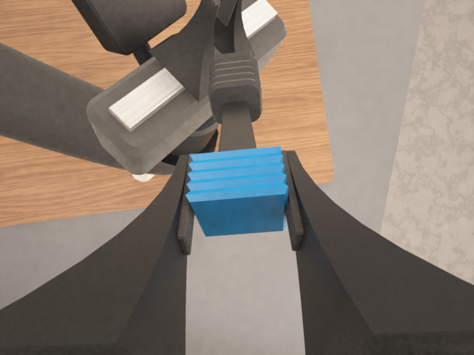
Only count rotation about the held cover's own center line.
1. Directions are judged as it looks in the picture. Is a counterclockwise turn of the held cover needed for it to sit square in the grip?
No
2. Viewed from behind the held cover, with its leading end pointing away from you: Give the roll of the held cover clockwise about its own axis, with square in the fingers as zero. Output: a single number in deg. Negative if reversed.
-4.7
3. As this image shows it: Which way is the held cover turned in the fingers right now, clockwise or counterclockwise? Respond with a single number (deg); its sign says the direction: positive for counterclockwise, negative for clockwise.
4.7
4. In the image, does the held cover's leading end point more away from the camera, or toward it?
Away
